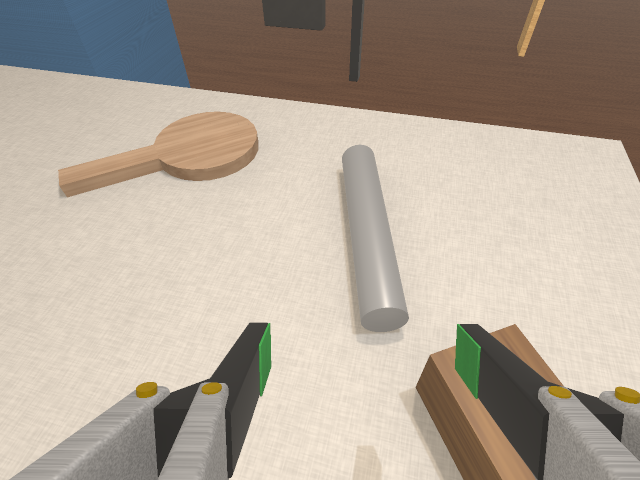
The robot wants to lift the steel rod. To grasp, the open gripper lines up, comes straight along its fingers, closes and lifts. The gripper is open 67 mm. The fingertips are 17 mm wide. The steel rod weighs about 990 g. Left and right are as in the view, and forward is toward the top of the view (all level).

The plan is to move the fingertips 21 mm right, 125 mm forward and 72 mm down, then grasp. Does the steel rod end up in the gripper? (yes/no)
no
